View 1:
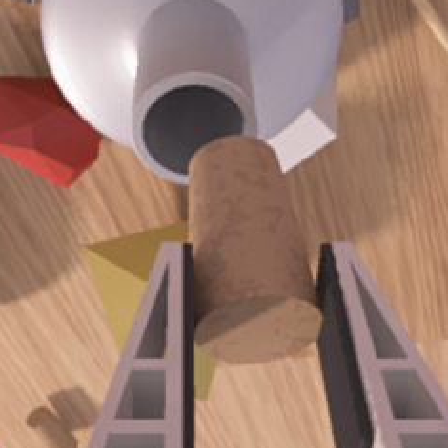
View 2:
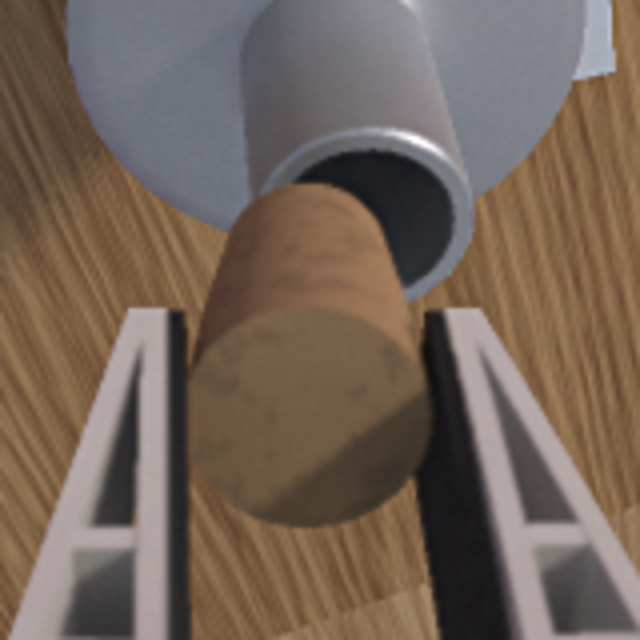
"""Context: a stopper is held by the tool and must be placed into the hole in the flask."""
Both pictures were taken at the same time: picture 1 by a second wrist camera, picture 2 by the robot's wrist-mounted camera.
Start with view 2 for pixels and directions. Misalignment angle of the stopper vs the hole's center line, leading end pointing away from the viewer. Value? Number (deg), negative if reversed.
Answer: +15
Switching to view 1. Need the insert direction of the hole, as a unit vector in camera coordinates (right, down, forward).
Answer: [0.00, -0.65, 0.76]
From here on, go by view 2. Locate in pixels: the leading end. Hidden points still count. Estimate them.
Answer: (305, 259)
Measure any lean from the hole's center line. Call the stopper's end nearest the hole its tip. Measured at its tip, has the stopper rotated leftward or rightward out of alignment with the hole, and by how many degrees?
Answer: Rightward, 2°
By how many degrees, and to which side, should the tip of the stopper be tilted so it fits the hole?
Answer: 2° to the left
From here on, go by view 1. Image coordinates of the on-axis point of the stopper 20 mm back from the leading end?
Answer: (247, 257)
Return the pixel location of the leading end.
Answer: (233, 168)
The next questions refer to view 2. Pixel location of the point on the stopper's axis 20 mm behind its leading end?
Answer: (306, 345)
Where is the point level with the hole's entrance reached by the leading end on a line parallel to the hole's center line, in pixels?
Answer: (299, 209)
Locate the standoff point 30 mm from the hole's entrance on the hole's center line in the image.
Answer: (397, 418)
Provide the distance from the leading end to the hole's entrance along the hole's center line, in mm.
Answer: 8.9 mm
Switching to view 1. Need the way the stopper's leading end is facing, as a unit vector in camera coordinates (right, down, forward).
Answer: [-0.08, -0.81, 0.58]
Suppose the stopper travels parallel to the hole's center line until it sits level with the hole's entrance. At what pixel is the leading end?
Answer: (231, 142)
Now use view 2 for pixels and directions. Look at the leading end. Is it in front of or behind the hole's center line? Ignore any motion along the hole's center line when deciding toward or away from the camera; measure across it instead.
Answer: in front
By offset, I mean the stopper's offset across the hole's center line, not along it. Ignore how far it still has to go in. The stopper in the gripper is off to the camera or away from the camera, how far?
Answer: To the camera, 3.4 mm.
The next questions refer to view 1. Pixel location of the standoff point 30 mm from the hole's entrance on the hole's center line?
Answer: (196, 230)
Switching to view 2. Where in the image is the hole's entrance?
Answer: (364, 226)
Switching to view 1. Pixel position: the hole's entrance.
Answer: (194, 132)
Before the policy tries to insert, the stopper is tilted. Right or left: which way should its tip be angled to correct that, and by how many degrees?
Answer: Right, 4 degrees
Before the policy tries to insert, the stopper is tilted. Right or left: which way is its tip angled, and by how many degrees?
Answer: Left, 4 degrees
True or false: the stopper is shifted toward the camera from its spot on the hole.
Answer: False
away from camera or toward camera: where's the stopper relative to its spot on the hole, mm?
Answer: away from camera, 2.6 mm
